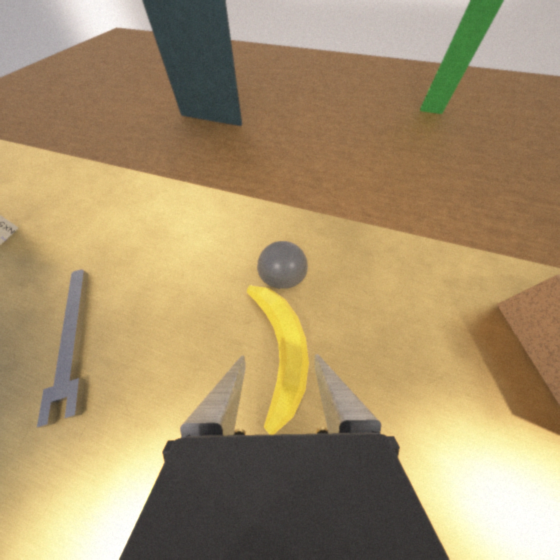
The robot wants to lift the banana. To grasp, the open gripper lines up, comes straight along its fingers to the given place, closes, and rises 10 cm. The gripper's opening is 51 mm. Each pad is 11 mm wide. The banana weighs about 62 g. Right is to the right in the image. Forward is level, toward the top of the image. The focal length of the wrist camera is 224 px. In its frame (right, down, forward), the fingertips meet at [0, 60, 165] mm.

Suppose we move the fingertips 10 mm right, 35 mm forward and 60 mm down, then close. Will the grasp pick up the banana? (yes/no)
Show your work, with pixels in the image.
Open fingertips: [265, 337] and [313, 336]
Their height above the table: 9 mm
Way in: clear.
The fingers overlap it by 28 mm from their tips.
Width at the pads: 31 mm
Once gripped, the pads press on it about 5° from head-on.
Weight: about 62 g
Center of mass: [283, 342]
The pads can hold that.
Answer: yes

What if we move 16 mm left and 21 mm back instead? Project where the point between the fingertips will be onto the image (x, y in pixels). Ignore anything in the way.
[256, 393]

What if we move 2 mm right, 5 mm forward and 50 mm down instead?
[282, 365]
